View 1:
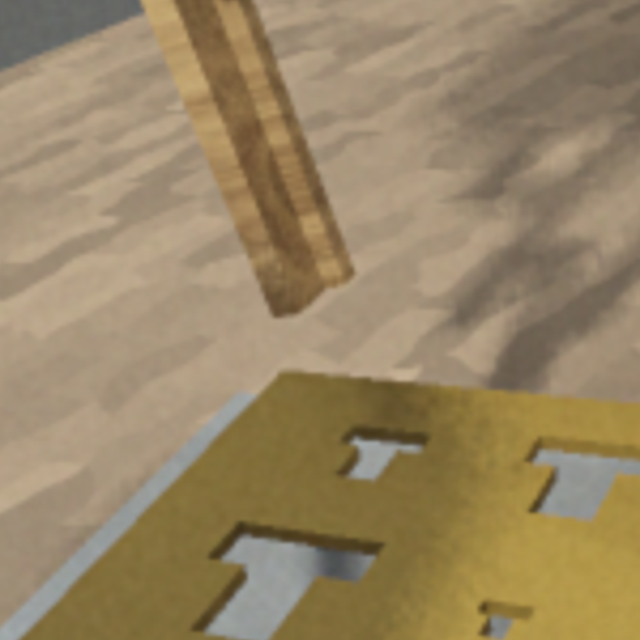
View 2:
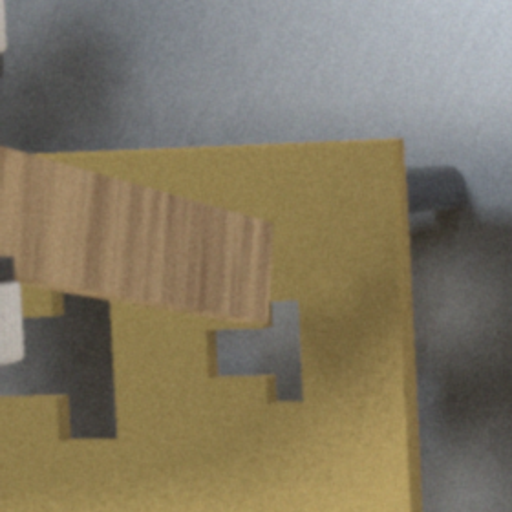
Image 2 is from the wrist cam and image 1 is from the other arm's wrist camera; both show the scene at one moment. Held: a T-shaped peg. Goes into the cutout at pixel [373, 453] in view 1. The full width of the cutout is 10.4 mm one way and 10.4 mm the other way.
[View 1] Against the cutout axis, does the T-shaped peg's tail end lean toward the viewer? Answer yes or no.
no
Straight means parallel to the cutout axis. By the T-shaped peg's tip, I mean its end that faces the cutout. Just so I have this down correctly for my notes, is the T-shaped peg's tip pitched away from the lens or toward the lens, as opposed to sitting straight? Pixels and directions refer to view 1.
Toward
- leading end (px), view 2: (225, 273)
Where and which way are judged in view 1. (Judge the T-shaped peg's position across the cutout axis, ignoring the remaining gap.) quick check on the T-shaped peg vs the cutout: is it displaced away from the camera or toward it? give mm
away from the camera, 11 mm
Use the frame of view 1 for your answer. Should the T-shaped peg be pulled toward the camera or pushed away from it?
pulled
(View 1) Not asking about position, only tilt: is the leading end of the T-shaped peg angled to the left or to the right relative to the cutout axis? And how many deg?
10° right
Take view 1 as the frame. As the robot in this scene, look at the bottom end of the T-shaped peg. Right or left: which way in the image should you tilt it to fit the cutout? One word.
left
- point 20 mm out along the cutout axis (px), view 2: (134, 381)
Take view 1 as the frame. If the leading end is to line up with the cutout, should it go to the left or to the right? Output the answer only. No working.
right
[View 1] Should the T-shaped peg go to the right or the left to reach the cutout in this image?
The right
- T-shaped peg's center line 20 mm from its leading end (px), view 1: (237, 126)
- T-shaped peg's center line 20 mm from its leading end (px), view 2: (89, 243)
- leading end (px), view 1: (305, 298)
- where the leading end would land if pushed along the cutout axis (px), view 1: (328, 415)
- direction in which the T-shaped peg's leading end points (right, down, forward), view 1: [0.31, 0.81, 0.50]
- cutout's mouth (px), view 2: (253, 353)
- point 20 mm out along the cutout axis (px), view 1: (344, 292)
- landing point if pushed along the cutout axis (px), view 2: (310, 260)
